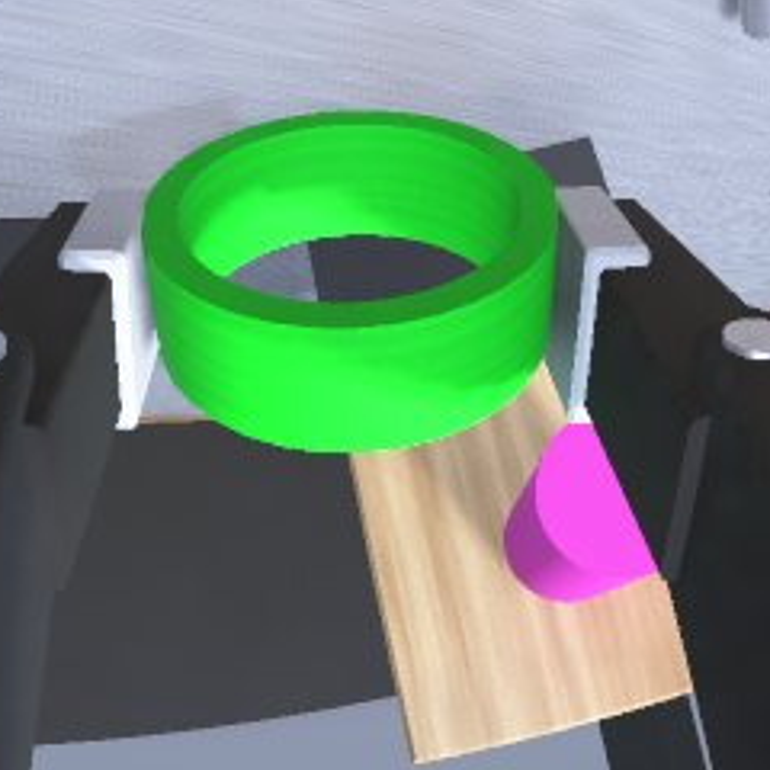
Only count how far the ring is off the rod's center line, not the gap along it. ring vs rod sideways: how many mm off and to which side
32.7 mm, left

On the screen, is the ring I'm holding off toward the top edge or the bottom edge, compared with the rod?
top

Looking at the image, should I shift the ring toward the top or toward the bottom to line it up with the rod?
Shift it toward the bottom of the image.

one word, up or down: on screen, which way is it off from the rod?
up

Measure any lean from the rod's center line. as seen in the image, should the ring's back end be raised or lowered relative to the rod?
it should be lowered.
